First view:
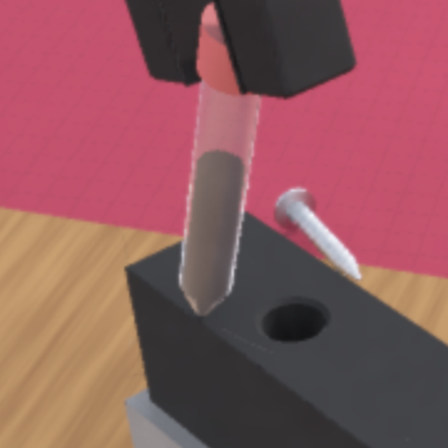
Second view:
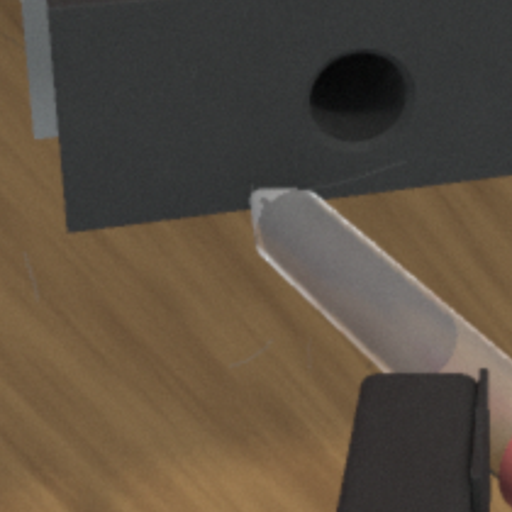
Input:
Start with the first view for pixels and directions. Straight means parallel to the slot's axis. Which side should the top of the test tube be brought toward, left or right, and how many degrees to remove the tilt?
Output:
Left, 10°

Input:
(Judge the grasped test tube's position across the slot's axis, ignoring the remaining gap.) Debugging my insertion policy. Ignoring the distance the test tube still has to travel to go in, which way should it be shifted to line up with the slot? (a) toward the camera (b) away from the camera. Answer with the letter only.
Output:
a

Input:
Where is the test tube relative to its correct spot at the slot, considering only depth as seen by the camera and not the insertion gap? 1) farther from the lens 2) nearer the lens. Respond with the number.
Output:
1

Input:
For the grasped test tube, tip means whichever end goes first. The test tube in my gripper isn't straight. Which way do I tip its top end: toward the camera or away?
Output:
Away from the camera.

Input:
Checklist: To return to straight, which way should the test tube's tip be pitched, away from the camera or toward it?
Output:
The tip should be pitched 16° toward the camera.

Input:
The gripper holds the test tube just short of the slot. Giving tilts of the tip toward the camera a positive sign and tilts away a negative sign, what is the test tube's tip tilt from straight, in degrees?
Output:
-16°

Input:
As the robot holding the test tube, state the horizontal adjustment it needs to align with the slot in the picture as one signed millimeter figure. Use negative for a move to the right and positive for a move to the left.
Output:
-17 mm

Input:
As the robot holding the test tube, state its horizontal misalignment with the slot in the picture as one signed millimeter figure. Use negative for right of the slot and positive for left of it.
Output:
+17 mm
